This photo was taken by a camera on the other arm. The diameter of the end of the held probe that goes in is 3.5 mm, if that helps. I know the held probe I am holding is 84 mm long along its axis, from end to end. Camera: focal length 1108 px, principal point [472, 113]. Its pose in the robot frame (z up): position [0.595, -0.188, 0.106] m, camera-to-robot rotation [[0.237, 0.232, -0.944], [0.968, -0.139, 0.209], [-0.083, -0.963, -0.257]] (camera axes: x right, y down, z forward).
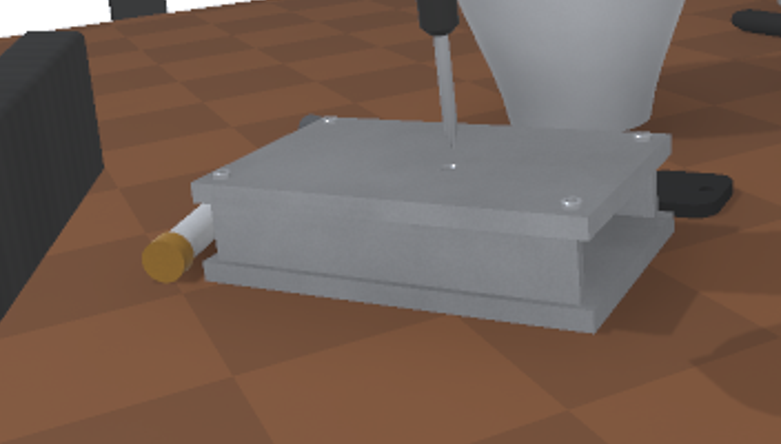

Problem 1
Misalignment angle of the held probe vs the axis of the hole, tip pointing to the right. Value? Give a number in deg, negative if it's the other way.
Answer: +1
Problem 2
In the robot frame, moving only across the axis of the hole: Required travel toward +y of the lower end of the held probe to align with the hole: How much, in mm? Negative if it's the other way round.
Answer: -2
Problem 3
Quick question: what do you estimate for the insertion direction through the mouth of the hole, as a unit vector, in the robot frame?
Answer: [0.00, 0.00, -1.00]
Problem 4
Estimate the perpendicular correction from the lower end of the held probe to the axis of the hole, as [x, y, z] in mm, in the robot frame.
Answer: [5.0, -2.4, 0.0]
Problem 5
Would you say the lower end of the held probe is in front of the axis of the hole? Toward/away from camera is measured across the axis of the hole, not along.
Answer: no
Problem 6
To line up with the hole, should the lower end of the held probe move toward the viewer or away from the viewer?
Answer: toward
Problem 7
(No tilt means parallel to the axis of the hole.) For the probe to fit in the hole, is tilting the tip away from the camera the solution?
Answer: No
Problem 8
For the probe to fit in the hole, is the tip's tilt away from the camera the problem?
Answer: Yes
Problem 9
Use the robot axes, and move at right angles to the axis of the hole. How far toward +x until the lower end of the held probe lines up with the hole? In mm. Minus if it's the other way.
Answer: +5
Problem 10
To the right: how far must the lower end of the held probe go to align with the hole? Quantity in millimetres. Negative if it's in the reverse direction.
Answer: -1
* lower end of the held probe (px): [453, 148]
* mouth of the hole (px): [448, 167]
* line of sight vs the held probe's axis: 67°
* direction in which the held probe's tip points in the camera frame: [0.09, 0.93, 0.37]
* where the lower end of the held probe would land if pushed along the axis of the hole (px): [454, 160]
